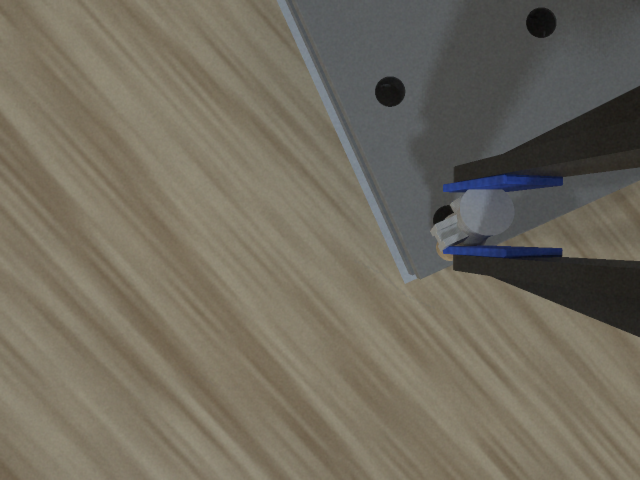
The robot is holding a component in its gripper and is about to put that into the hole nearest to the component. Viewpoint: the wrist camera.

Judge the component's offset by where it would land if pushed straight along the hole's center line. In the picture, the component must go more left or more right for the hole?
More right
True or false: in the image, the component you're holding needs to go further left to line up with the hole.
False
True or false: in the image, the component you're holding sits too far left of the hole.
True
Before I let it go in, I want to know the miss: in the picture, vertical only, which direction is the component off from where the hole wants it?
Down
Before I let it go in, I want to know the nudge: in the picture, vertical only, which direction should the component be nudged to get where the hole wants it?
Up
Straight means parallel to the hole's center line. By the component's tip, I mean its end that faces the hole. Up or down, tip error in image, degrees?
Down 16°
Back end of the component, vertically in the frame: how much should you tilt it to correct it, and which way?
16°, down
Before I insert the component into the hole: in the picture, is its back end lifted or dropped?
Lifted
